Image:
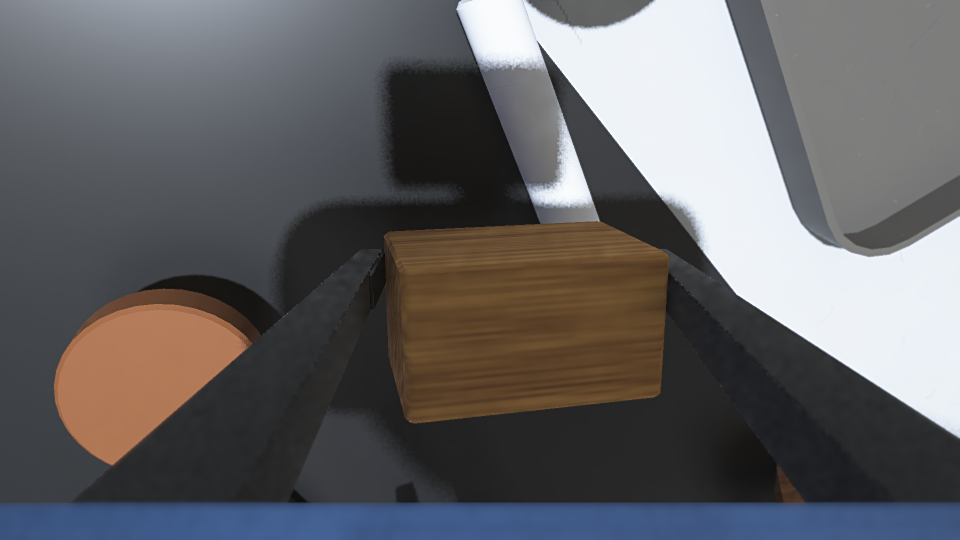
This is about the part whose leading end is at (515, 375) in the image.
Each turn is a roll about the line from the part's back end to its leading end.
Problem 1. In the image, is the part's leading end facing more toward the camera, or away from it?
Away
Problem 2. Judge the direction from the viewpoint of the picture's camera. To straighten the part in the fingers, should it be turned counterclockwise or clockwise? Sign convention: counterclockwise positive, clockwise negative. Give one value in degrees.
-13
